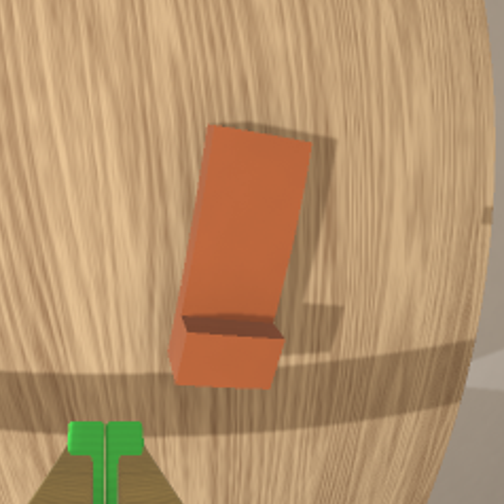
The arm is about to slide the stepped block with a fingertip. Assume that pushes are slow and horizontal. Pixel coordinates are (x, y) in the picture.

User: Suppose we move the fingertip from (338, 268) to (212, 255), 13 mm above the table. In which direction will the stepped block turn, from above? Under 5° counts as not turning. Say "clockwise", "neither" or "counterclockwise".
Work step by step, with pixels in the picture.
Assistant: In the picture, it goes mostly left.
The center of mass is at (235, 277).
The push's line passes above the center of mass.
Pushing left, above the center of mass, turns it counterclockwise.
Answer: counterclockwise
